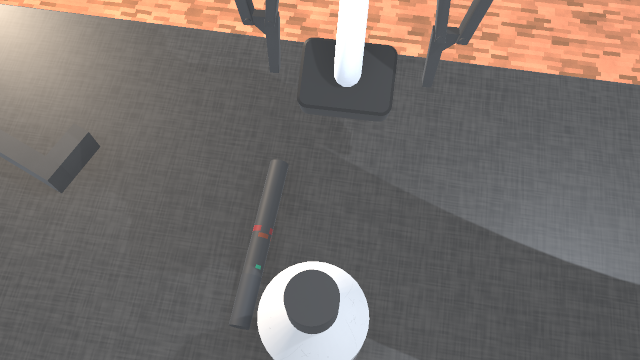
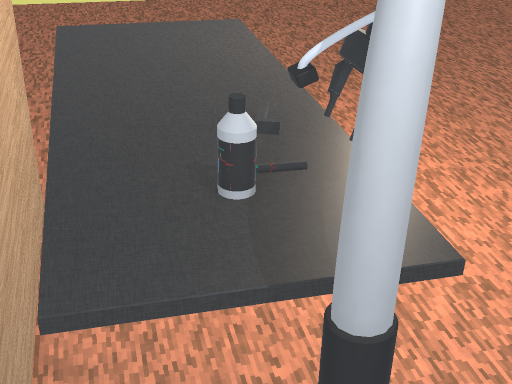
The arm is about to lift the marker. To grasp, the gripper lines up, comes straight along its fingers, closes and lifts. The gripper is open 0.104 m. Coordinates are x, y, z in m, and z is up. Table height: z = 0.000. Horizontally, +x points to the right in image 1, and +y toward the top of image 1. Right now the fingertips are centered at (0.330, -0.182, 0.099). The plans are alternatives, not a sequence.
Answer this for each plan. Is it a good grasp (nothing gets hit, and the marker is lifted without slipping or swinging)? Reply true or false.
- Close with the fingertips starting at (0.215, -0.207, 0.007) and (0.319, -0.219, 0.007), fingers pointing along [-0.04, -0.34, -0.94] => true
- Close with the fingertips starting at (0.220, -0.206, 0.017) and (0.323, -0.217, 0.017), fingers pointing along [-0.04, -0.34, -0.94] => false
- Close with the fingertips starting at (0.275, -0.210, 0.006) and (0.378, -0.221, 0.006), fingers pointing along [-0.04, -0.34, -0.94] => false
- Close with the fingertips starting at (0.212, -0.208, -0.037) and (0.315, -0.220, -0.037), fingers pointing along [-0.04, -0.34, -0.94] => false
